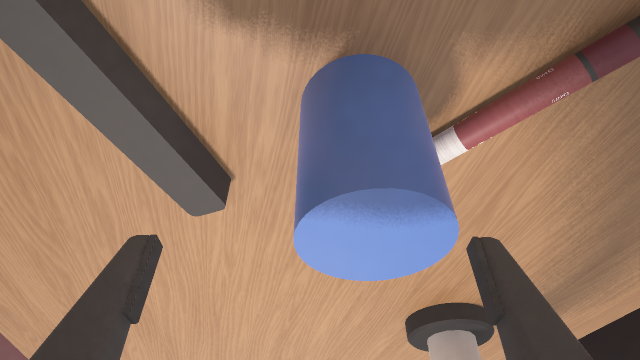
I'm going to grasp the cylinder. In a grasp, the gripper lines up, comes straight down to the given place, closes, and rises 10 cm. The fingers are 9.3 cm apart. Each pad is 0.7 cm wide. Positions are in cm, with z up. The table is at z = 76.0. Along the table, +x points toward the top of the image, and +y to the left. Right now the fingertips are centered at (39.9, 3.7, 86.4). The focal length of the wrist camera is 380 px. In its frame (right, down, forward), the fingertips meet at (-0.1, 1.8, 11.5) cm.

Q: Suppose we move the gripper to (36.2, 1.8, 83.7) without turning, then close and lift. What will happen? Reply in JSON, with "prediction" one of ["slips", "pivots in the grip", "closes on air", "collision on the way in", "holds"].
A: {"prediction": "holds"}

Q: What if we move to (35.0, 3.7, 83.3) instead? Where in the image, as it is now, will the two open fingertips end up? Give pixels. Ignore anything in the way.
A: (213, 241) and (419, 242)

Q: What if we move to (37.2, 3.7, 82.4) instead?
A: (207, 196) and (425, 198)
